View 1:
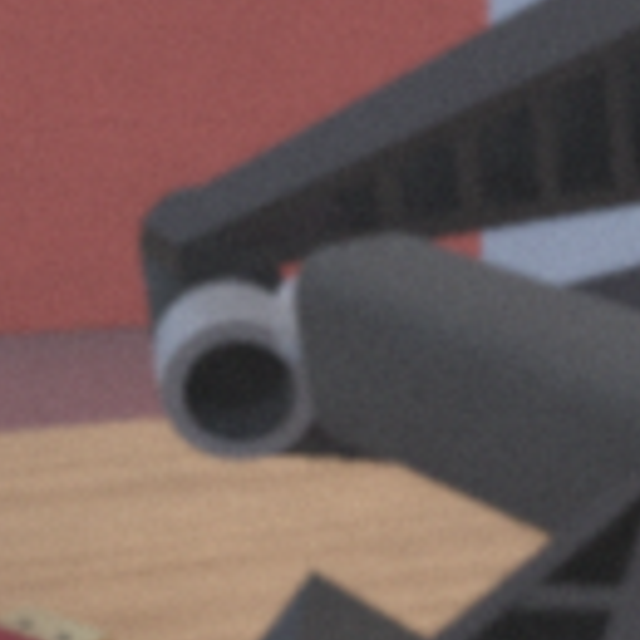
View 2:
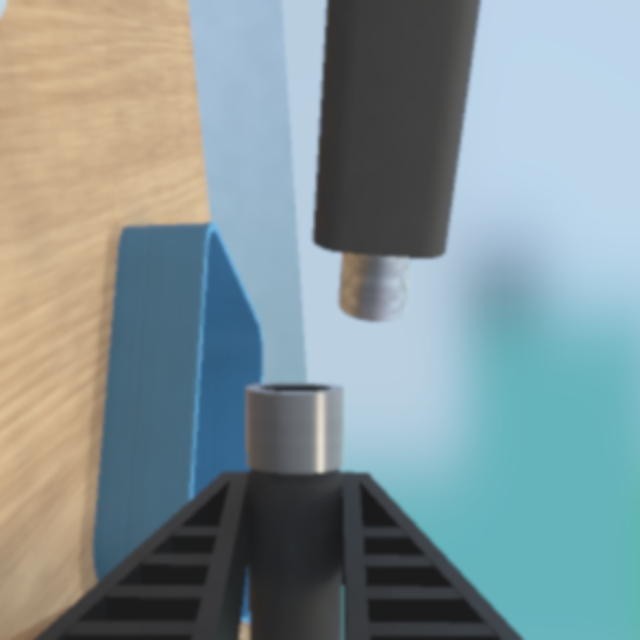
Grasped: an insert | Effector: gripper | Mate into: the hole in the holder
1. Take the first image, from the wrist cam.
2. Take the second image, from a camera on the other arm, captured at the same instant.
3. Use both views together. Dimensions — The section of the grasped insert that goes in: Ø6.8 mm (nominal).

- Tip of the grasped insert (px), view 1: x=319, y=315
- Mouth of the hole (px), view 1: x=240, y=391
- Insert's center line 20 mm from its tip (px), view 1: x=476, y=377
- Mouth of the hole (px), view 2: x=295, y=387
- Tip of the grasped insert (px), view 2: x=371, y=308
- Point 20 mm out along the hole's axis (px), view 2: x=294, y=189
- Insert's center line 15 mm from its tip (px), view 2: x=387, y=153
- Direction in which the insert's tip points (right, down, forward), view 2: [-0.08, 0.80, 0.59]
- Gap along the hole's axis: 8.6 mm
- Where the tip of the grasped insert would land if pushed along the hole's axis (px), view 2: x=370, y=394
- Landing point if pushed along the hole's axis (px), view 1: x=305, y=275
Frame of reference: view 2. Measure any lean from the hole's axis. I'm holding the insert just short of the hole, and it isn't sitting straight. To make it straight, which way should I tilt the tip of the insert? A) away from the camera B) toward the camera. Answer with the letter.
B
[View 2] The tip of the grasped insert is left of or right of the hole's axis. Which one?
Right
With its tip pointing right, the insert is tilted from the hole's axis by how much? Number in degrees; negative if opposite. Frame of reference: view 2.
-4
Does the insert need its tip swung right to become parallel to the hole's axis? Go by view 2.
Yes
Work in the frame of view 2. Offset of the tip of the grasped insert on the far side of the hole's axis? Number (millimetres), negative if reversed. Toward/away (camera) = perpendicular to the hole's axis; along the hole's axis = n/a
-5.5
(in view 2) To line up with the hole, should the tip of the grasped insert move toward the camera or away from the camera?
Away
